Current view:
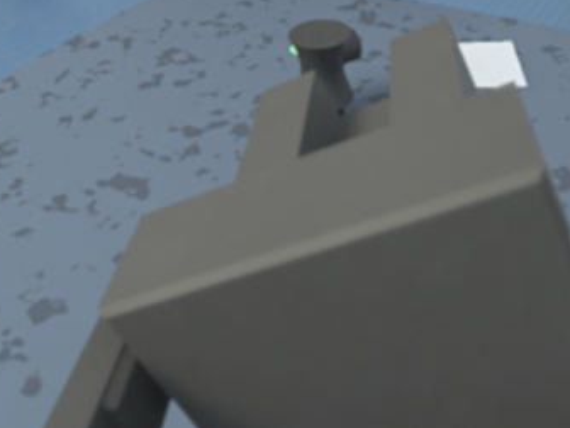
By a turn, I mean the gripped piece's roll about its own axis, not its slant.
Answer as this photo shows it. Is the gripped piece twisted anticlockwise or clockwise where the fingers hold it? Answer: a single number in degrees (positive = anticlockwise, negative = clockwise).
22
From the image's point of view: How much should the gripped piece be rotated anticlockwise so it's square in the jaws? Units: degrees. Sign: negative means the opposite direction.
-22
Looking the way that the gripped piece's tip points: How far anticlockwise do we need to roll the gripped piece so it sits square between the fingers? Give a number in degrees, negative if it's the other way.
-22
